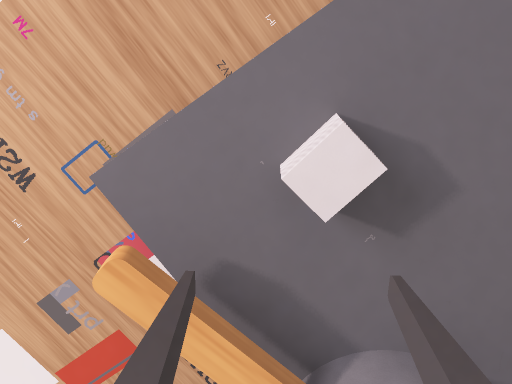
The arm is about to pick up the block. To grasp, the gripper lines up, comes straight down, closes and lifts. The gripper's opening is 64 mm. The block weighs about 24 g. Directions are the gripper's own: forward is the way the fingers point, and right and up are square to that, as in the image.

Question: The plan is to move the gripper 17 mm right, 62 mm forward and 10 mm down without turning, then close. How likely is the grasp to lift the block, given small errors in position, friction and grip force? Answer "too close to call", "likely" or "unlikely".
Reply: unlikely

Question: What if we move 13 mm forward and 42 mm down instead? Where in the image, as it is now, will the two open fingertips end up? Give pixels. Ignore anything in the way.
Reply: (203, 359) and (369, 363)

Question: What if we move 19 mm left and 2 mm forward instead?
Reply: (140, 276) and (330, 280)

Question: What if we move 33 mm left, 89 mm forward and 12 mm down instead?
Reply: (156, 212) and (279, 215)
